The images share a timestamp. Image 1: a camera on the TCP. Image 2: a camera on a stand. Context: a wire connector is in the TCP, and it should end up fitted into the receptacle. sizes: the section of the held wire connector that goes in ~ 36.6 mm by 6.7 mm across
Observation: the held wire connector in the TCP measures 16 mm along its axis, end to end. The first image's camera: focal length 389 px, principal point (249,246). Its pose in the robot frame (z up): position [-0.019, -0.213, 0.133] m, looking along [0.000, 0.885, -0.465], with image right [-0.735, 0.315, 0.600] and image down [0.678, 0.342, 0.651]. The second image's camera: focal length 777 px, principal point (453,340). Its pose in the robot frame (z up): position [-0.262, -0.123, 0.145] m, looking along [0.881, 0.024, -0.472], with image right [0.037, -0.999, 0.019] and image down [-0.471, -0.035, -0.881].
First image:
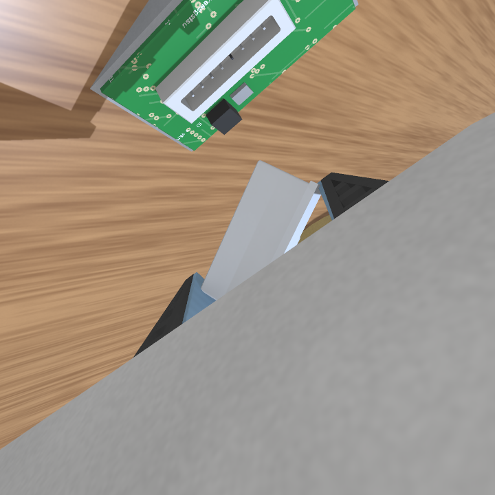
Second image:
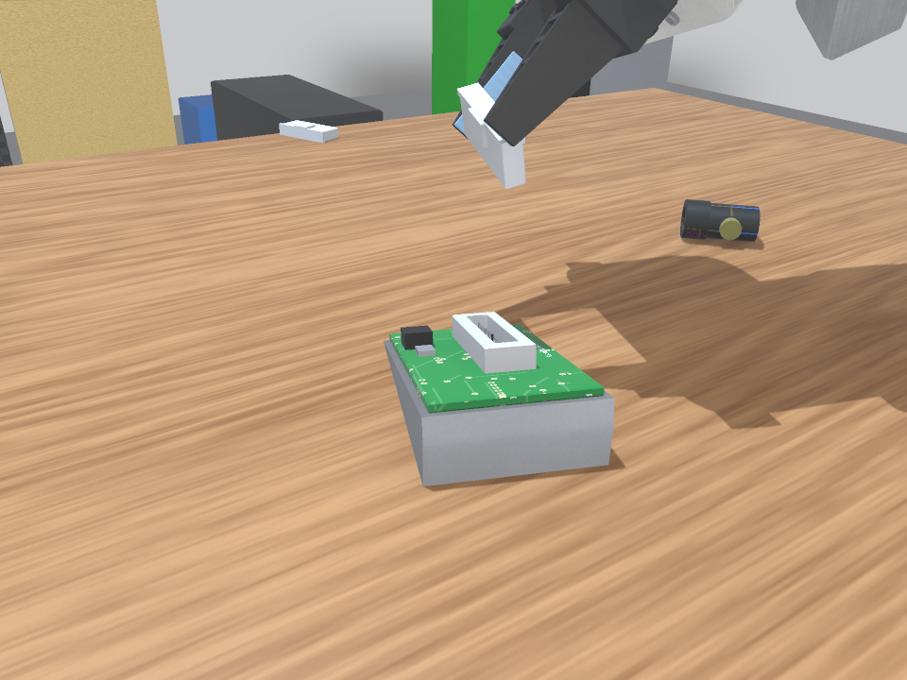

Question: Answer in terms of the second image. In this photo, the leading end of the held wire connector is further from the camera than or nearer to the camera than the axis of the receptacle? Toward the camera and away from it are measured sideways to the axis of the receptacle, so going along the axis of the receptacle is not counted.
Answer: Further

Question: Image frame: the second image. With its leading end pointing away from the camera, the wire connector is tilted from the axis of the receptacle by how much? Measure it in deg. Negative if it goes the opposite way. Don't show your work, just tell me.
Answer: 31

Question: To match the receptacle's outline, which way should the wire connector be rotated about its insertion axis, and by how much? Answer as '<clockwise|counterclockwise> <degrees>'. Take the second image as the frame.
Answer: clockwise 5

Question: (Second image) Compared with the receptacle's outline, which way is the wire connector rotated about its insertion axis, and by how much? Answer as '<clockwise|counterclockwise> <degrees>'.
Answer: counterclockwise 5

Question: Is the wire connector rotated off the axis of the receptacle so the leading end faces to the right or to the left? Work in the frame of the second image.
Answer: Right

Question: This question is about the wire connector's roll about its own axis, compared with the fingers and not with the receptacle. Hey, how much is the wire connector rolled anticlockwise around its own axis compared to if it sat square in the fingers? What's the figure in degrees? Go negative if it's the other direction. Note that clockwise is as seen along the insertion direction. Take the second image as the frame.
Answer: 2
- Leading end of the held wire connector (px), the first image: (233,227)
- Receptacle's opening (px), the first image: (229,66)
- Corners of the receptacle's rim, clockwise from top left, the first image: (179,101), (271,14), (281,29), (193,111)
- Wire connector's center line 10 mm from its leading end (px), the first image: (265,245)
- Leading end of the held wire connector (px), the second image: (493,157)
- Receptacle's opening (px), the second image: (490,327)
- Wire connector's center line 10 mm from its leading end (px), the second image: (490,129)
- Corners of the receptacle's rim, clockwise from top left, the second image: (465,316), (486,314), (518,341), (494,343)
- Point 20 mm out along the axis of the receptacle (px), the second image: (489,262)
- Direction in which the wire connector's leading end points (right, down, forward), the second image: [0.13, 0.70, 0.70]
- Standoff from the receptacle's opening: 49.7 mm
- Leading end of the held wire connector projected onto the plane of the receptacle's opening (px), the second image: (496,312)
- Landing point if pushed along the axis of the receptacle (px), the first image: (167,99)

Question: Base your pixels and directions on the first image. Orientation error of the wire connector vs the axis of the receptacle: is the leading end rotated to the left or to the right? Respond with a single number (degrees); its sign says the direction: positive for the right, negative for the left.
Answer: -31

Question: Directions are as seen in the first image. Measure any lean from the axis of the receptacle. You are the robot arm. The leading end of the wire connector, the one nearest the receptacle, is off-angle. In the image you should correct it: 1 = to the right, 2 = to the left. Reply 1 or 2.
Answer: 1
